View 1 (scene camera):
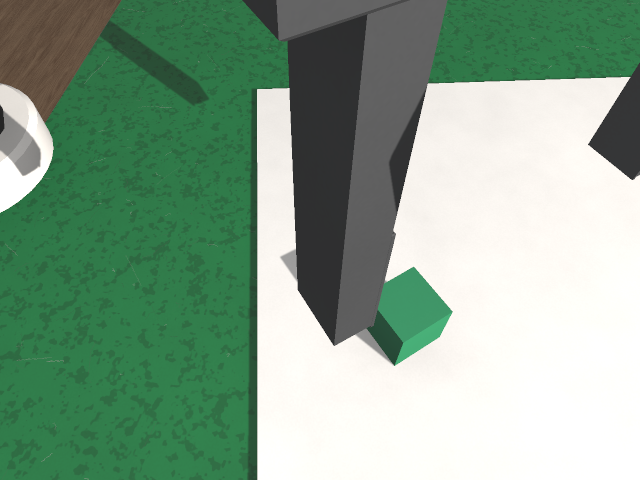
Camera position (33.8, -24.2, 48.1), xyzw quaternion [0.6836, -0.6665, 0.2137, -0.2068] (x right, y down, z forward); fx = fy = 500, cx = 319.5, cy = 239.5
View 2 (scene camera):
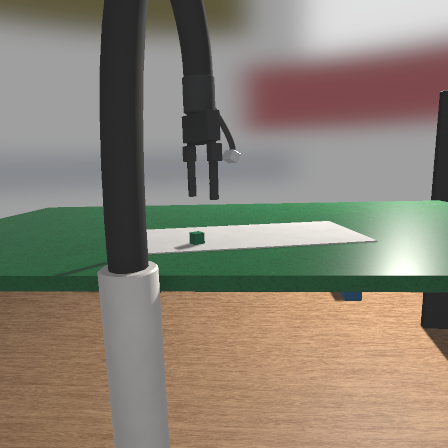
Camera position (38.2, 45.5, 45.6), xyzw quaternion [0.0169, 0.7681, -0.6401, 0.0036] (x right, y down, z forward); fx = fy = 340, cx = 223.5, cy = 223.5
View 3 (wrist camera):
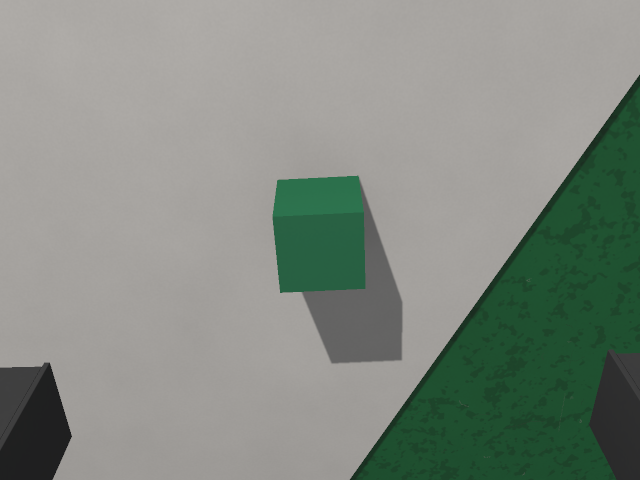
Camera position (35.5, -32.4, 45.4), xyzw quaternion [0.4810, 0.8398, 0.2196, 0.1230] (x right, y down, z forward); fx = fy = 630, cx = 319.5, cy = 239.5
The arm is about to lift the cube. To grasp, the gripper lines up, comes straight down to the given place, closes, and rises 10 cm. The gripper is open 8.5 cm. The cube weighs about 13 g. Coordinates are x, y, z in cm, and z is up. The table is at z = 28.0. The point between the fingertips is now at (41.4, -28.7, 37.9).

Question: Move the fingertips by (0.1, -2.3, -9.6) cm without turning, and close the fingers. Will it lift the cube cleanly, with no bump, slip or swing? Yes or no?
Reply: No

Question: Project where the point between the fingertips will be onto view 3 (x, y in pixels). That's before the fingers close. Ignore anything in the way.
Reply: (253, 127)

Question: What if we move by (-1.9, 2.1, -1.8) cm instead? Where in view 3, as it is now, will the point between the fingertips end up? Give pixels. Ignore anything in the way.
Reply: (483, 298)

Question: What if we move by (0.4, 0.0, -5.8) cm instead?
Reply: (316, 235)

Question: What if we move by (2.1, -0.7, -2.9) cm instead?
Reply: (246, 349)

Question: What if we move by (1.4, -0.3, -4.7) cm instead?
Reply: (286, 286)
